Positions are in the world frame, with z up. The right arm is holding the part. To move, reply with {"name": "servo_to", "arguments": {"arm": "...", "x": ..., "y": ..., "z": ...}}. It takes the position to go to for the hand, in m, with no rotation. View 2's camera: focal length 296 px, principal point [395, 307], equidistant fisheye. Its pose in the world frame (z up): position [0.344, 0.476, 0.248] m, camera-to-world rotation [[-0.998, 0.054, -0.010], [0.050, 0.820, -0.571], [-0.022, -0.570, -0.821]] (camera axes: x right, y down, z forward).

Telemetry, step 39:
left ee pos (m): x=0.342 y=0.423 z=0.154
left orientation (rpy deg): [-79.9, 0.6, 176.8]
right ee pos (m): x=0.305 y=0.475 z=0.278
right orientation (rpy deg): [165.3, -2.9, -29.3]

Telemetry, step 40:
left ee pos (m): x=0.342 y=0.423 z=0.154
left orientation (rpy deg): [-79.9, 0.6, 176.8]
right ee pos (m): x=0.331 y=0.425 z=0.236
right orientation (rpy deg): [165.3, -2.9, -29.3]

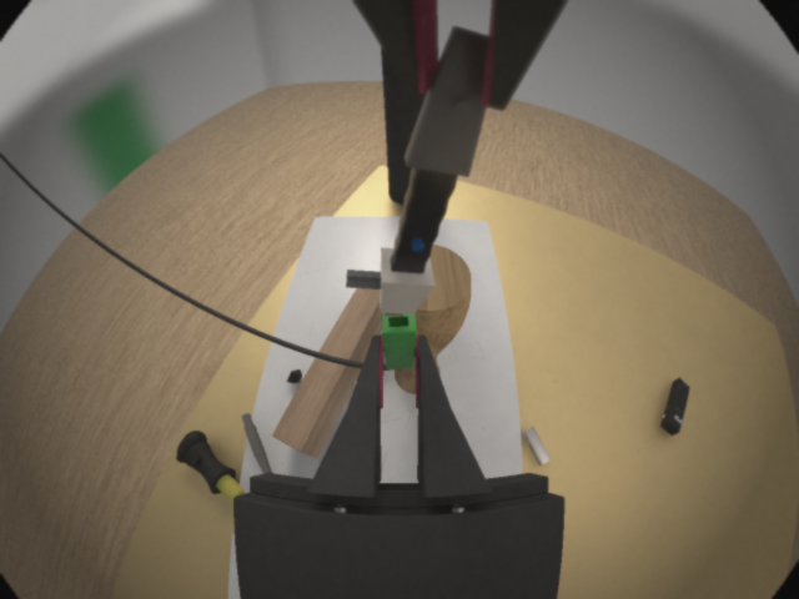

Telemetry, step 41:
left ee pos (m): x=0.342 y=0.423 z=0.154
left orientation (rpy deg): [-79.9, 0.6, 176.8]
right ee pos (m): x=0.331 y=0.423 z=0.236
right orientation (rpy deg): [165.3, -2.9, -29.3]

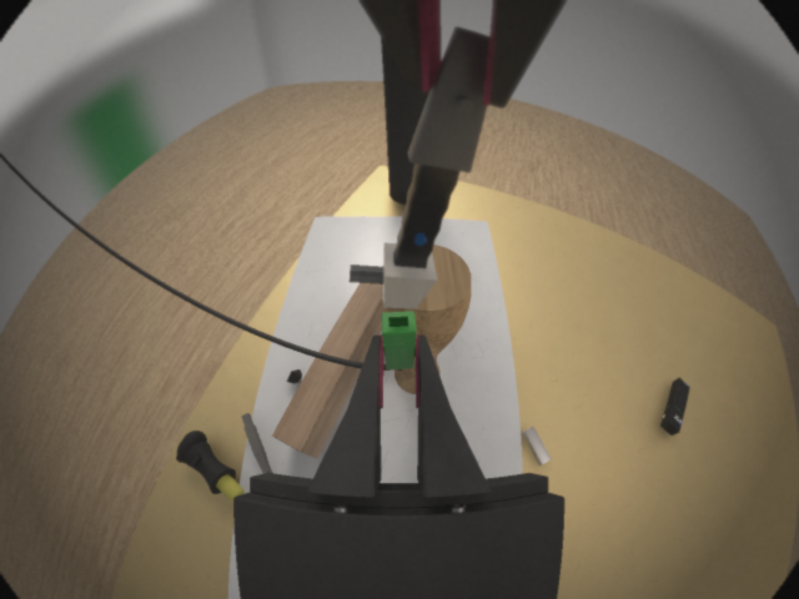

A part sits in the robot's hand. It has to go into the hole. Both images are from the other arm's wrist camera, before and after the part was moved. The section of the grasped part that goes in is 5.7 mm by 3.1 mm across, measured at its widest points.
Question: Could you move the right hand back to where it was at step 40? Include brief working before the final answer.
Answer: Now at x=0.331 y=0.423 z=0.236
Move by x=0.000 y=0.002 z=0.000
x: 0.331 + 0.000 = 0.331
y: 0.423 + 0.002 = 0.425
z: 0.236 + 0.000 = 0.236
Answer: {"name": "servo_to", "arguments": {"arm": "right", "x": 0.331, "y": 0.425, "z": 0.236}}
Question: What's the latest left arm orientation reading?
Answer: [-79.9, 0.6, 176.8]
